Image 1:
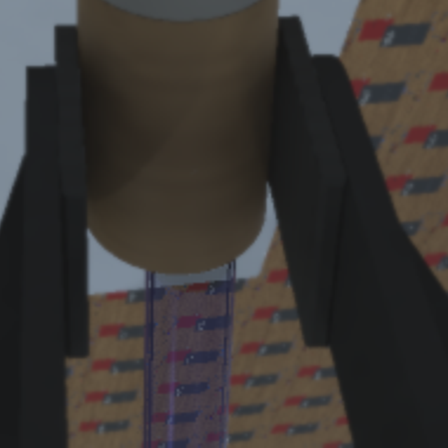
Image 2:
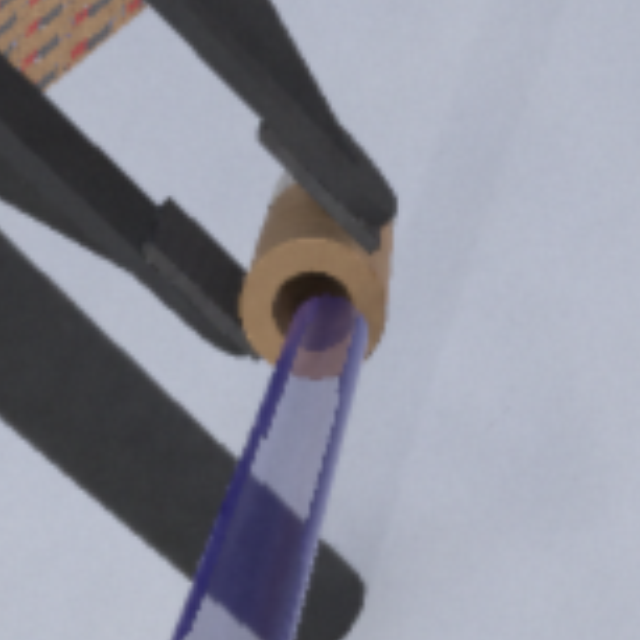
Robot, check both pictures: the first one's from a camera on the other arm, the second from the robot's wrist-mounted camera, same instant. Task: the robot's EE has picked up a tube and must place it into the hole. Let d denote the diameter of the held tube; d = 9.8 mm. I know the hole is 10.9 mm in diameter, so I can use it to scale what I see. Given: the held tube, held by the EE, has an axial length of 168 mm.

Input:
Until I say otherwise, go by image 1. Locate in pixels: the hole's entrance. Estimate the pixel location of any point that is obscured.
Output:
x=173, y=202
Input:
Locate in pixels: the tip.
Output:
x=190, y=257
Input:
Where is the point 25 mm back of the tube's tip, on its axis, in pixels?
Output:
x=185, y=421
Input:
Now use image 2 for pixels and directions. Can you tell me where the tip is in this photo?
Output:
x=329, y=333
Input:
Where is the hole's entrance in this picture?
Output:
x=313, y=311
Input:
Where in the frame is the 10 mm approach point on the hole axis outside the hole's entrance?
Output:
x=308, y=338
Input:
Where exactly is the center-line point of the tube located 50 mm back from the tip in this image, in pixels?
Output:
x=279, y=492
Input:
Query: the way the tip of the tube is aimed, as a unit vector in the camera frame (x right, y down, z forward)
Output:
[0.07, -0.49, 0.87]
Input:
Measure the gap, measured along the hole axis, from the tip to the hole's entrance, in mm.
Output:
10 mm
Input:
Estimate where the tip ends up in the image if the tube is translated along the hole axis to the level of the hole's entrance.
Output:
x=333, y=308
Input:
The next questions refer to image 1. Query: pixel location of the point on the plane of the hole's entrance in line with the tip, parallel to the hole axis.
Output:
x=192, y=191
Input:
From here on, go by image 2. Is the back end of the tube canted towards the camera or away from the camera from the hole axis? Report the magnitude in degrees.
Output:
towards, 1°
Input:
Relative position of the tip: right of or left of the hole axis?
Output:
right
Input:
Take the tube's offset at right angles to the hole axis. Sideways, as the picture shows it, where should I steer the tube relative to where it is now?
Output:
Further left
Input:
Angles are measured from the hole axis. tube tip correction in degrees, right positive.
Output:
-3
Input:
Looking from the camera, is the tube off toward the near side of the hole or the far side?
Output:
Near side
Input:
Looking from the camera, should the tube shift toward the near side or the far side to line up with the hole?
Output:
Far side
